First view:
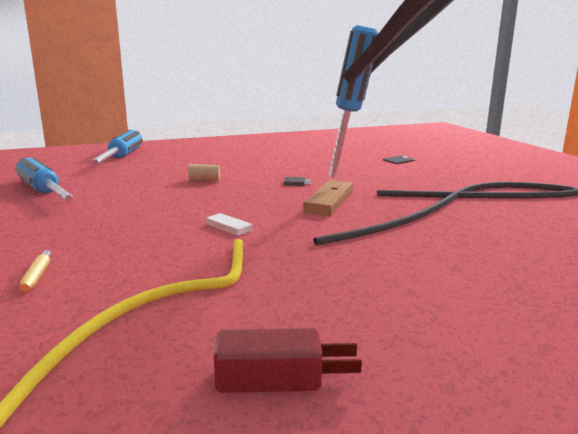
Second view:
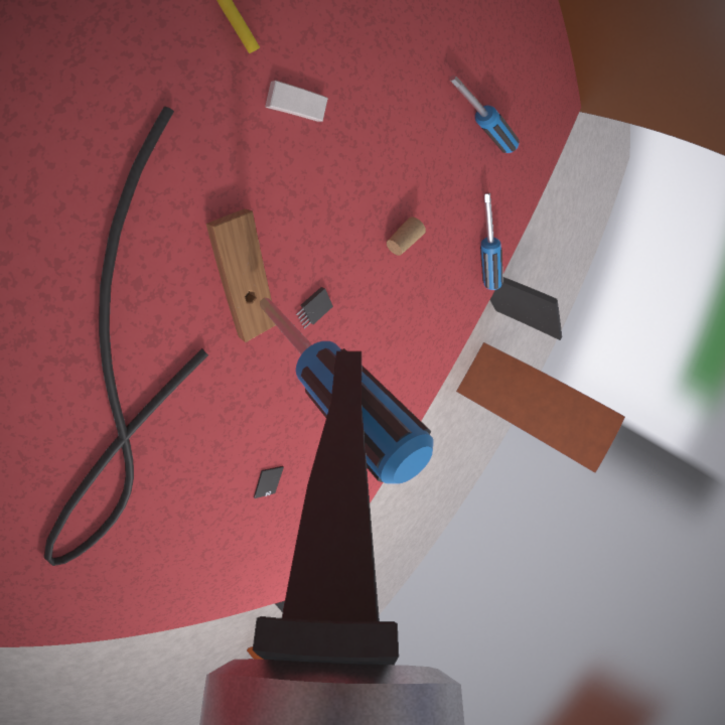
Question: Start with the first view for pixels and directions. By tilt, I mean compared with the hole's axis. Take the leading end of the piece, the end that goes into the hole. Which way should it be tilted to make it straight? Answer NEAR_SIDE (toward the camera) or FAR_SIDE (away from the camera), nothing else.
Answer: NEAR_SIDE

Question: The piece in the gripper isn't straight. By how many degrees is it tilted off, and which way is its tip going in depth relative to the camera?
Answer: 2°, tip away from the camera

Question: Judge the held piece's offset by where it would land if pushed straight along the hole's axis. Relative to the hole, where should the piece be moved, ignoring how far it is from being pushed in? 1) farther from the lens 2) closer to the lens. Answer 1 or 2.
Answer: 2

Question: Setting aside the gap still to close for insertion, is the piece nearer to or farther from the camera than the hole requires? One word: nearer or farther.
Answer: farther

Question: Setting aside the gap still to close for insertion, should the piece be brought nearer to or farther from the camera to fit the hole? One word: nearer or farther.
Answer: nearer

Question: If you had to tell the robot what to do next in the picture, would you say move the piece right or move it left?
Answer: I'd say move it right.

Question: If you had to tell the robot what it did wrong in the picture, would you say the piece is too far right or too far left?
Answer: I'd say it's too far left.

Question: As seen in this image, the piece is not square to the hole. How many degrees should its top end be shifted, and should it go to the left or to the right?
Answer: 11 degrees, to the left

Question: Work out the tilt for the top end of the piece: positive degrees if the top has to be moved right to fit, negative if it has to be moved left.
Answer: -11°
